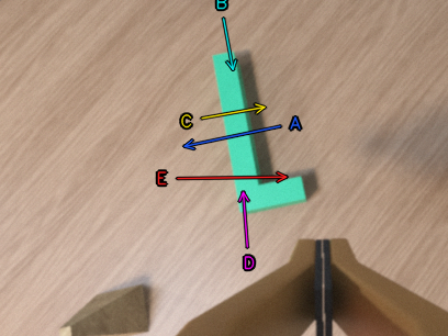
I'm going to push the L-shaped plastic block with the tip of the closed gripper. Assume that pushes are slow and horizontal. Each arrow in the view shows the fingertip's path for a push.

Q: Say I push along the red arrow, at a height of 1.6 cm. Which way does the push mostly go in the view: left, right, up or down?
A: right

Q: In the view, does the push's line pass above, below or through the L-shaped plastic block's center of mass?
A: Below it

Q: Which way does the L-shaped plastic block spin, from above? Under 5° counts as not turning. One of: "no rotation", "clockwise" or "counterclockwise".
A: counterclockwise
